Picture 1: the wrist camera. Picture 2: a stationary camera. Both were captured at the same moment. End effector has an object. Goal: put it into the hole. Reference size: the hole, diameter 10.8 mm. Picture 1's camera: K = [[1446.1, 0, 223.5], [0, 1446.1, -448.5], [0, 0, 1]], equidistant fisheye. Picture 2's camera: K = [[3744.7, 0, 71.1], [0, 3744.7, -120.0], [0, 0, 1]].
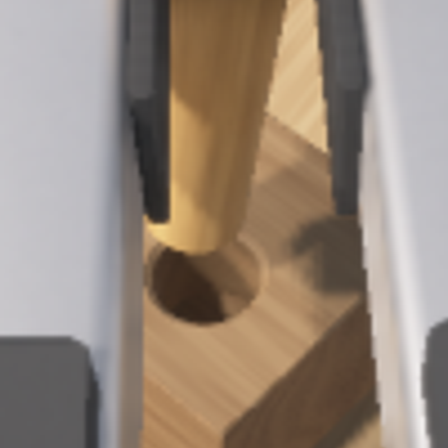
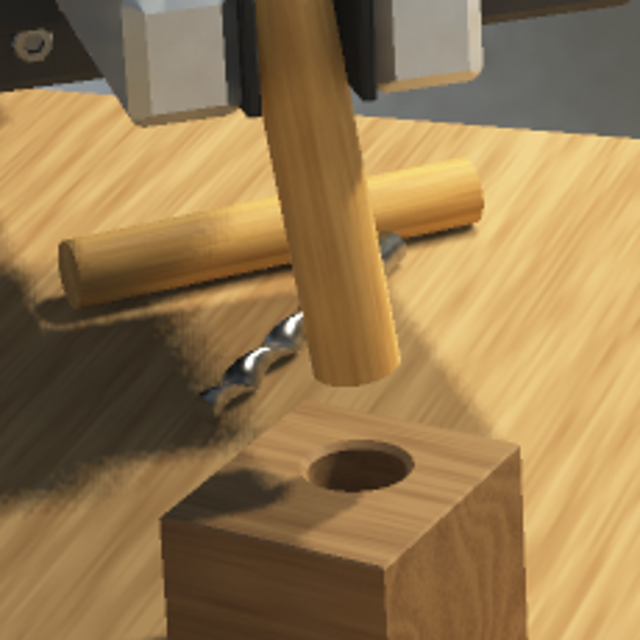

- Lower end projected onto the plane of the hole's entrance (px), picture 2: (361, 465)
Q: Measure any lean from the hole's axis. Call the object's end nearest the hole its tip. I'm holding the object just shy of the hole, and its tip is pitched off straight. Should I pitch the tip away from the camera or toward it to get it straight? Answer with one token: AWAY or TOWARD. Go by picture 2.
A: TOWARD
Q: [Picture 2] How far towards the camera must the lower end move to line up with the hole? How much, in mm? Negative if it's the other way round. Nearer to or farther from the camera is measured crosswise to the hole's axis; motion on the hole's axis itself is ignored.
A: -0.1
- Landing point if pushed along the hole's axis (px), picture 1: (200, 271)
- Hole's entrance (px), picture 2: (356, 465)
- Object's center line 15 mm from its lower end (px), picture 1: (208, 115)
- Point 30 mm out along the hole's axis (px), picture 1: (189, 95)
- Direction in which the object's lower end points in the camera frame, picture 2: [0.20, 0.92, 0.33]
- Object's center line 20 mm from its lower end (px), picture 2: (323, 196)
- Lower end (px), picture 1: (194, 209)
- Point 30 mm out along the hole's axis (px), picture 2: (342, 207)
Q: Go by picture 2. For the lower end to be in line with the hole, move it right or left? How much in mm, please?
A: 0.6 mm left
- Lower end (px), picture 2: (356, 365)
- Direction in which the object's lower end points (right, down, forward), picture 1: [-0.09, 0.85, 0.52]
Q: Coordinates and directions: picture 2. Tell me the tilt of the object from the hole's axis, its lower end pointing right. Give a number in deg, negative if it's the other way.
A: 7
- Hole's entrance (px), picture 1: (206, 273)
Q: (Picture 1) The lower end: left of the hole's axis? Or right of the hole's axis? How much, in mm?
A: 0.5 mm left
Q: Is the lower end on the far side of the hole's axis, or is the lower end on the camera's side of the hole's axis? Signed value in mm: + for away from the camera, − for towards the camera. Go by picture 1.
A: 0.2
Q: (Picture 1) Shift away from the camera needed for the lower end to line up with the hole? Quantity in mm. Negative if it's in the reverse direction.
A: -0.2
